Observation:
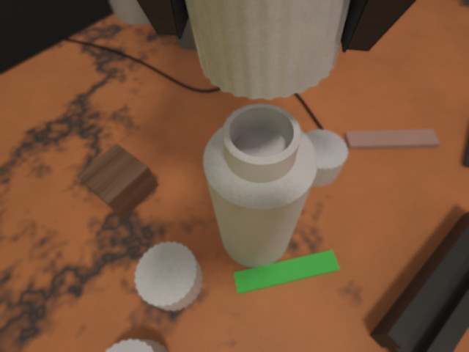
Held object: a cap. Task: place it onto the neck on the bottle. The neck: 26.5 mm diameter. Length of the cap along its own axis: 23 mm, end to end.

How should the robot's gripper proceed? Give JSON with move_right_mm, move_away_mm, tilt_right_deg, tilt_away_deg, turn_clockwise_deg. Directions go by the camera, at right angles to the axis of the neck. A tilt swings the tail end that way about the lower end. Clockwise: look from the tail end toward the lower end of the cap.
{"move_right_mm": -0.3, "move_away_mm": 0.1, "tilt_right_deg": 4, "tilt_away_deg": -1, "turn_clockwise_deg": 0}

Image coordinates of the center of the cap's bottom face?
[267, 52]

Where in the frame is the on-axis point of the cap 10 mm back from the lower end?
[266, 10]

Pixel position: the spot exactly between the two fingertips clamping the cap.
[263, 22]

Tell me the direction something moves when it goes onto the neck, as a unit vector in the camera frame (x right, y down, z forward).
[0.04, 0.52, 0.85]

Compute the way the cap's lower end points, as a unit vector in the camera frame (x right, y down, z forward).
[0.11, 0.53, 0.84]

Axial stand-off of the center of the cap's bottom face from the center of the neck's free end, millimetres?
29.0 mm

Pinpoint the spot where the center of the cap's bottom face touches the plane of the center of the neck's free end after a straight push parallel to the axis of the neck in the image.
[262, 131]

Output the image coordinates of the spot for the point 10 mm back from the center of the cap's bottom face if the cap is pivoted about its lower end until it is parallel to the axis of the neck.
[269, 10]

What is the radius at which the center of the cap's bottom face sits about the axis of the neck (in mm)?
0.3 mm
